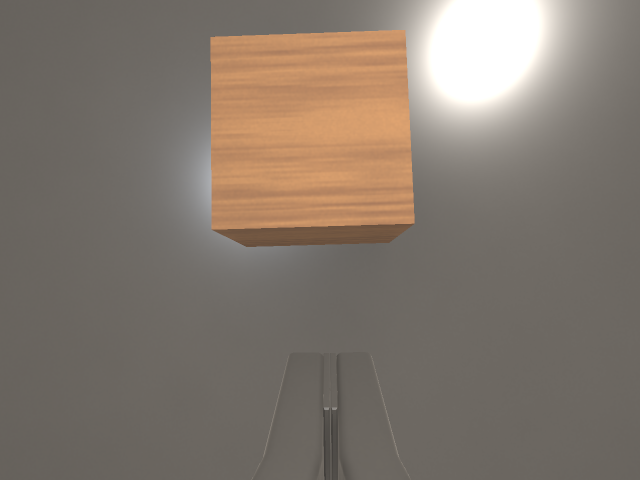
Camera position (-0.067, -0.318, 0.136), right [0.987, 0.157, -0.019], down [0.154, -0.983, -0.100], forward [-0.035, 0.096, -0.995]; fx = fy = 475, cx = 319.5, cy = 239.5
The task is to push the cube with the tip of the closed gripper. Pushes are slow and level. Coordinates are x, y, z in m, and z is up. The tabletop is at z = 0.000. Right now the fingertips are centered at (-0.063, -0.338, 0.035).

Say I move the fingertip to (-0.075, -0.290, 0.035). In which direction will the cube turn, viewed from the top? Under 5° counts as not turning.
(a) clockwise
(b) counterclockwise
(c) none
c

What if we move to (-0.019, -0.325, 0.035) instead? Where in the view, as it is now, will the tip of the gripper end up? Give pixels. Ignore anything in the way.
(554, 357)

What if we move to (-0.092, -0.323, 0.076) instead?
(130, 296)

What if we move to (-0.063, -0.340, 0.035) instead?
(328, 398)

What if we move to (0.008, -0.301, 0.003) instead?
(607, 269)

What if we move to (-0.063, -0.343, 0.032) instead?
(326, 406)
